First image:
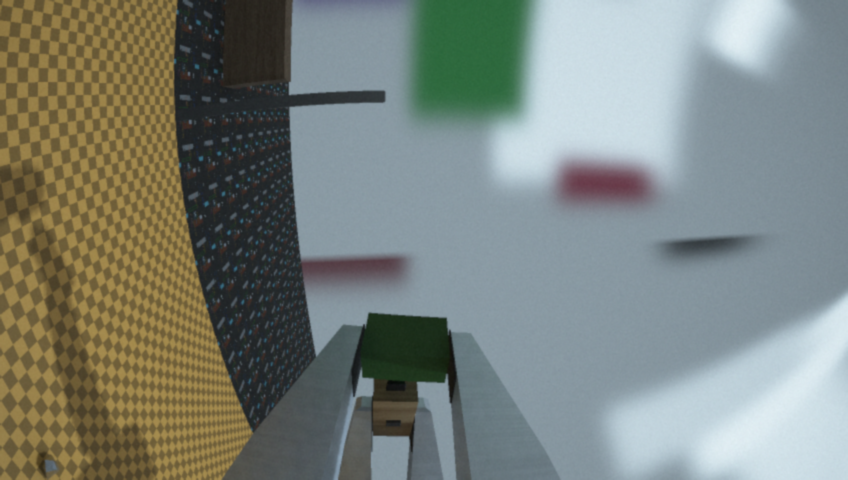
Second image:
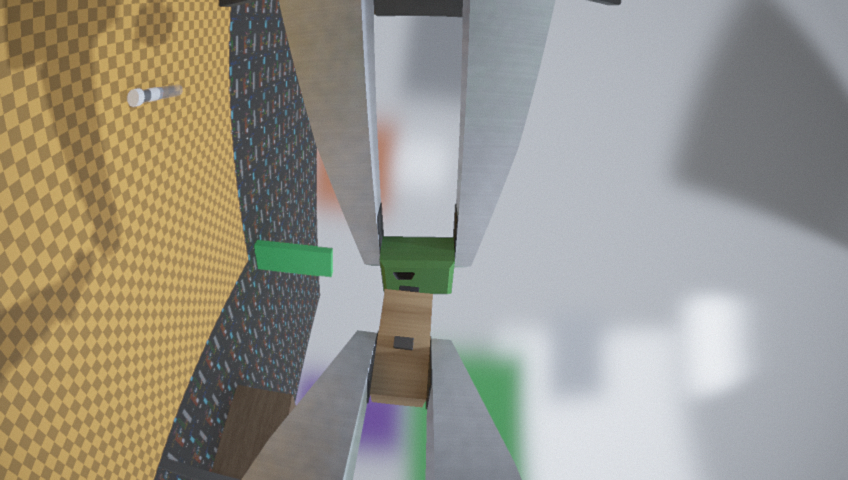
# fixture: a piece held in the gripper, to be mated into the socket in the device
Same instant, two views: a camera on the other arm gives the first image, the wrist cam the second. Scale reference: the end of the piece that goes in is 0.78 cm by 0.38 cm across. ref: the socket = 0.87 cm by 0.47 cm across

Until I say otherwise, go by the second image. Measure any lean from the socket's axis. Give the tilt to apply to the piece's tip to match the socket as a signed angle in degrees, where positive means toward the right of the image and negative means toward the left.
-2°

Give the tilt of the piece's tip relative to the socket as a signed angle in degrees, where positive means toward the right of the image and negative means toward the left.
+2°

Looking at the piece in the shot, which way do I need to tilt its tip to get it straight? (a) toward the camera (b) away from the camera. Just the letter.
b

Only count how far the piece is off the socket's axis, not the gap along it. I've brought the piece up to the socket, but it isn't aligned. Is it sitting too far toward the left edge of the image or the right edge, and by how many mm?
The right edge, 2.4 mm

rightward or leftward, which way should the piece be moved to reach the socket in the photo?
leftward

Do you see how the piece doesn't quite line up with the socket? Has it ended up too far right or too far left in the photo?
It's ended up too far right.
